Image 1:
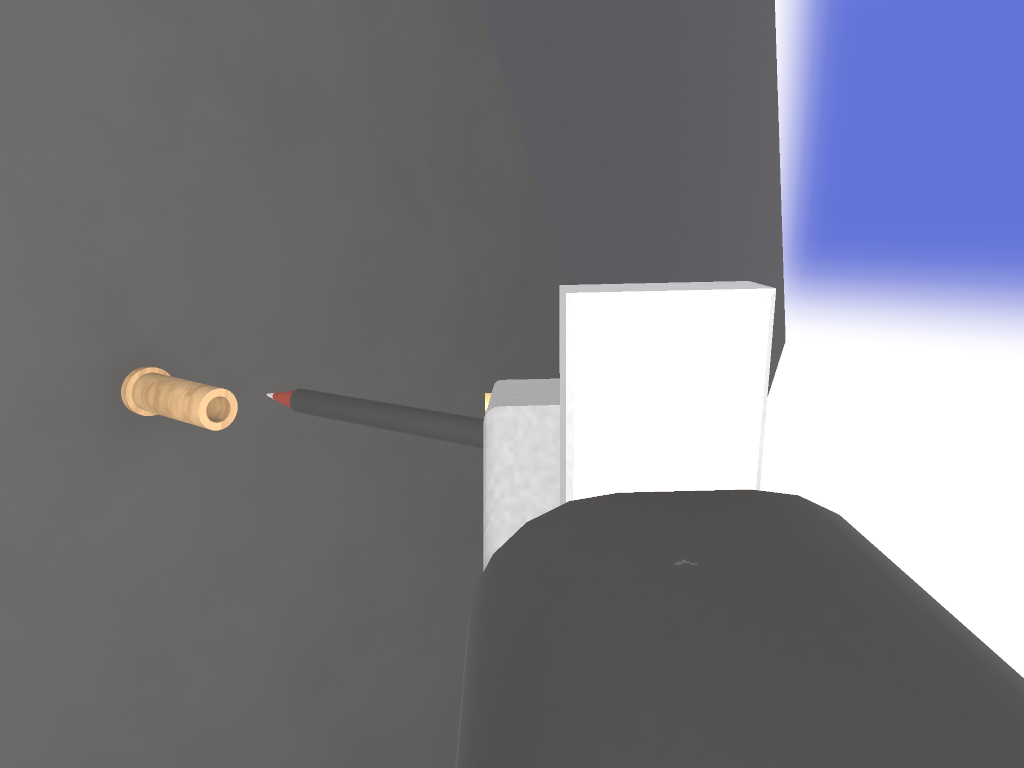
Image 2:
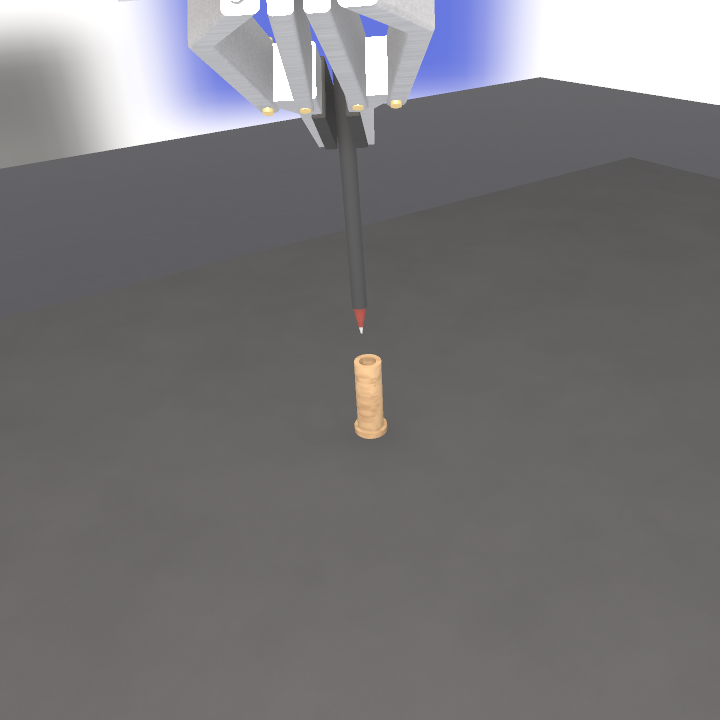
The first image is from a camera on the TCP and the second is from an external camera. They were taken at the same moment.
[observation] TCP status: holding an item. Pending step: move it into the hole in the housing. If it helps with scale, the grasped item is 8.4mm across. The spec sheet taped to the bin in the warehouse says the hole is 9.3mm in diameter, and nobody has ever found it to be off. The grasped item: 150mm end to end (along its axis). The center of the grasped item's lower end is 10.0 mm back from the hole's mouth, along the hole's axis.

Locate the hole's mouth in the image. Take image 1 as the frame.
(218, 409)
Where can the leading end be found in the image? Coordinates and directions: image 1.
(267, 394)
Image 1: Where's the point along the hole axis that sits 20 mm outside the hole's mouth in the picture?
(255, 419)
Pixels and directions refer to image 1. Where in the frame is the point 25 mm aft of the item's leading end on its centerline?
(317, 403)
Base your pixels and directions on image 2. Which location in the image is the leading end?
(361, 333)
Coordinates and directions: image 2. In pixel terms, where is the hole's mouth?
(367, 361)
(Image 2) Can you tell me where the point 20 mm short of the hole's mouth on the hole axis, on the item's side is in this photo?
(365, 328)
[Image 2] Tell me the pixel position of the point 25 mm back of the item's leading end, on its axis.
(358, 291)
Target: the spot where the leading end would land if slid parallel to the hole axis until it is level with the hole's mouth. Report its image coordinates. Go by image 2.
(362, 348)
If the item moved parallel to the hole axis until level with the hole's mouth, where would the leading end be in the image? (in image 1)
(249, 390)
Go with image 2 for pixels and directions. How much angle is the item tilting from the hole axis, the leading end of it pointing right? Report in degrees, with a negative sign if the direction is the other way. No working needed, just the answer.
1.1
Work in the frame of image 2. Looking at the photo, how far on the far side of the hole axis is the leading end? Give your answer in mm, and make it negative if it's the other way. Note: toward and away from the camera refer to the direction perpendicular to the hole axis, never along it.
13.3
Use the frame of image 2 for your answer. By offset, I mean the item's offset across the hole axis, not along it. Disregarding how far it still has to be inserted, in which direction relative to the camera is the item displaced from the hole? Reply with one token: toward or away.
away
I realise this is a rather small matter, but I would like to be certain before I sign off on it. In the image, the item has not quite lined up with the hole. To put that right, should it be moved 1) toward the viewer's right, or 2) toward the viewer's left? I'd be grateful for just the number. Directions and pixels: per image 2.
1
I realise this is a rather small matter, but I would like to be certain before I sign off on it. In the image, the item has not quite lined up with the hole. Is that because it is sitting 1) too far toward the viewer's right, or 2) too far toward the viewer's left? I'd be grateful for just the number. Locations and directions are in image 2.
2
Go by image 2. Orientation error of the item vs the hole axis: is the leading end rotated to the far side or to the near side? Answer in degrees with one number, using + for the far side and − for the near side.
-1.7
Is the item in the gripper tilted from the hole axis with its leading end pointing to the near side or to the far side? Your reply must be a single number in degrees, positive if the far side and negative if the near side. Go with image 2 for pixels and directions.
-1.7
